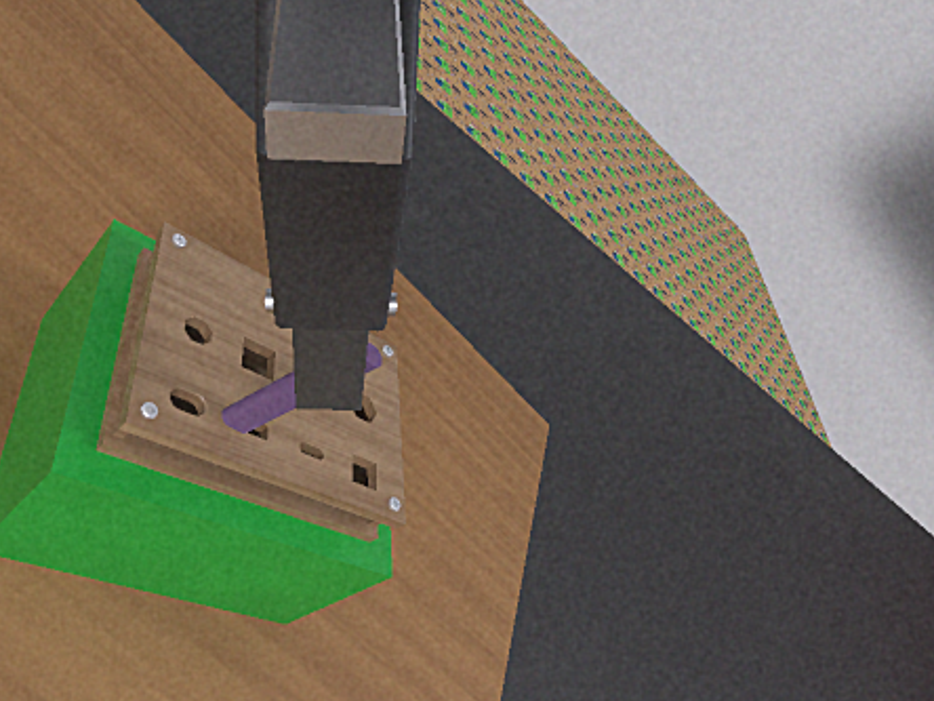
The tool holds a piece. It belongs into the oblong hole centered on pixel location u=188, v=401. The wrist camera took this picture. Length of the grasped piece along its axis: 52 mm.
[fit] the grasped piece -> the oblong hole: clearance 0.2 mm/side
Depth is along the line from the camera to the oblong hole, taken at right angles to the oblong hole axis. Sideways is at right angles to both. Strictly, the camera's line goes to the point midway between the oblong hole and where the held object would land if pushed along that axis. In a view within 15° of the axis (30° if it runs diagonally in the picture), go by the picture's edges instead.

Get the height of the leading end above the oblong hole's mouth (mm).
0.9

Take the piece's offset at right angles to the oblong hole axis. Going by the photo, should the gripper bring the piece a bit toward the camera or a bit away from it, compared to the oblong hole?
A bit toward the camera, 8.1 mm.

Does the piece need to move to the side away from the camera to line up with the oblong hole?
No

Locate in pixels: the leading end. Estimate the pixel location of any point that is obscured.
[236, 420]

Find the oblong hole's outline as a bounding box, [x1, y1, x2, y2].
[170, 388, 205, 415]

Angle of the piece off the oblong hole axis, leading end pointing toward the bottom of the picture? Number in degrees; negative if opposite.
-8

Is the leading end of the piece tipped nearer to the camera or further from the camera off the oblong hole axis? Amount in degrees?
1 degree nearer

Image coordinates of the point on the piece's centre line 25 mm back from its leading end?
[294, 390]

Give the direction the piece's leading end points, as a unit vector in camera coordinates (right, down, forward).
[-0.74, 0.33, 0.58]

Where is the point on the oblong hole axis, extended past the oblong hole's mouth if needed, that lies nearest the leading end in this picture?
[189, 400]
